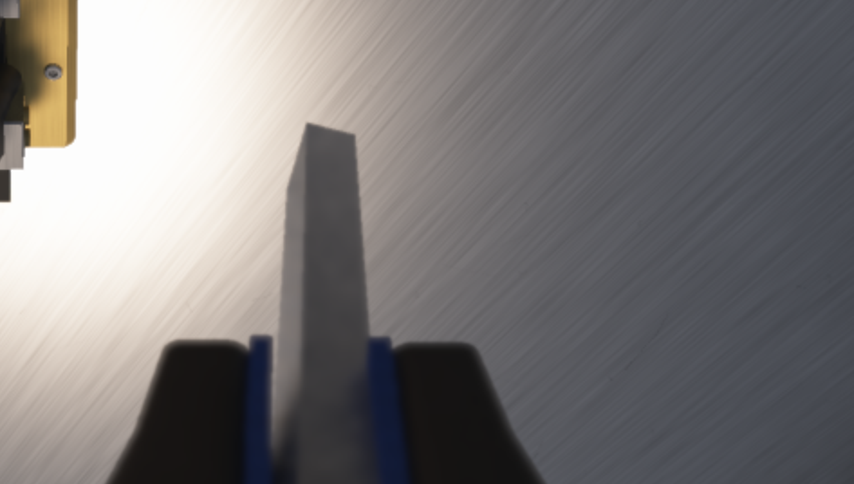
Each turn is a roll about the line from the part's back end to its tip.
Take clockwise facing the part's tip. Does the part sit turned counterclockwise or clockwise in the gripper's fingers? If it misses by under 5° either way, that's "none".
Counterclockwise
